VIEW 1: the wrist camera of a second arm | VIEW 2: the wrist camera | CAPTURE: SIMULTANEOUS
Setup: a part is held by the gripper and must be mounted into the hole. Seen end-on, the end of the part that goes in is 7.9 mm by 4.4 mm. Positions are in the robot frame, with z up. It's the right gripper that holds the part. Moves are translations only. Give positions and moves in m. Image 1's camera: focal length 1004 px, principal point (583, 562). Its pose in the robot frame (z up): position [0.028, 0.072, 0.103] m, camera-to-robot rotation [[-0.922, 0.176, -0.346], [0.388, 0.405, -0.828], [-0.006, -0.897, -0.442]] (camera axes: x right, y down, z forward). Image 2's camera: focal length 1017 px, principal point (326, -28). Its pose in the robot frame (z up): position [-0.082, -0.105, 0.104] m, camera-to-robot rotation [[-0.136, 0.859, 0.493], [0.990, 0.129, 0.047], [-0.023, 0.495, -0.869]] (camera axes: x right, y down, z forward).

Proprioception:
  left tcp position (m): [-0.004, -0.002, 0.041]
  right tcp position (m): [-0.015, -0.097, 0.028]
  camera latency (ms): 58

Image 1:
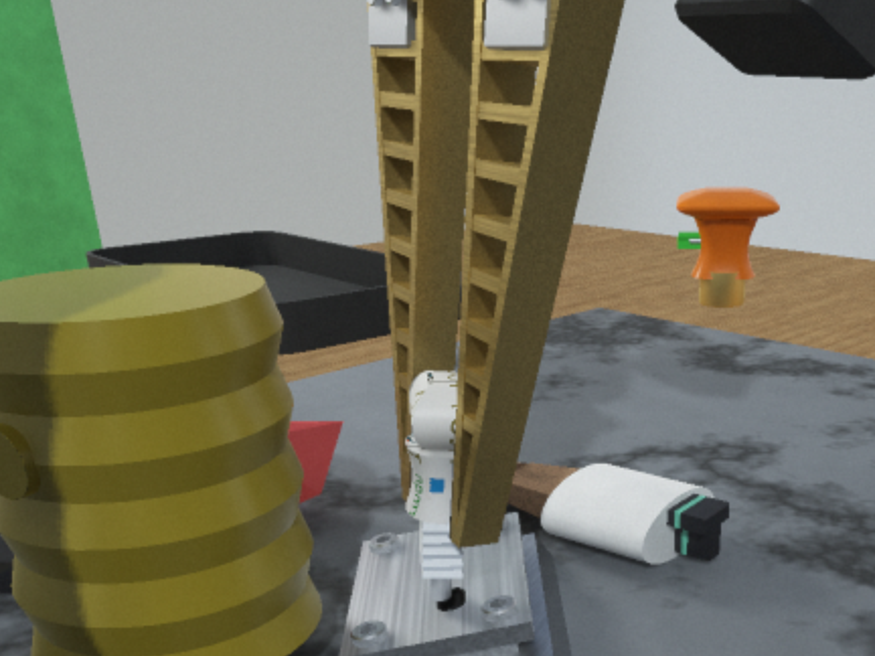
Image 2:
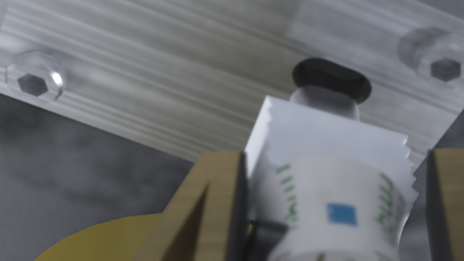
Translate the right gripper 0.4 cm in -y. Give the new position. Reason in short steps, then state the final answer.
Now at [-0.015, -0.097, 0.028]
Move by [0.000, -0.004, 0.000]
x: -0.015 + 0.000 = -0.015
y: -0.097 - 0.004 = -0.101
z: 0.028 + 0.000 = 0.028
Answer: [-0.015, -0.101, 0.028]
